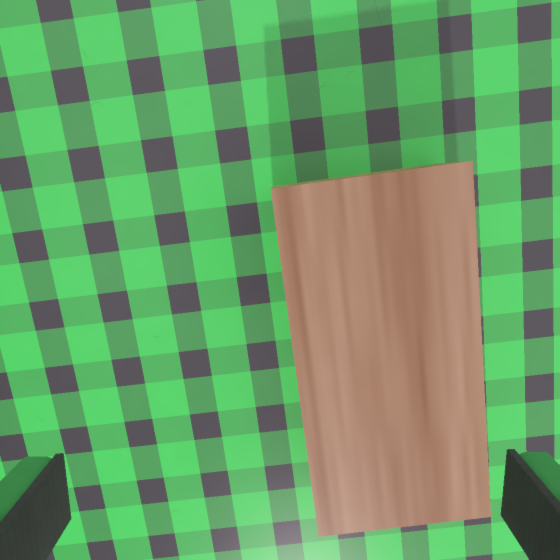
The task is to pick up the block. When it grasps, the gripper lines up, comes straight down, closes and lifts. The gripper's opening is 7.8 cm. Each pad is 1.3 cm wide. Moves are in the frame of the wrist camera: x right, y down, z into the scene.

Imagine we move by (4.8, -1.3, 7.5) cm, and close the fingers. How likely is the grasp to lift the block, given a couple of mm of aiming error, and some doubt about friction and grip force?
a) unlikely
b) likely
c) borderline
a
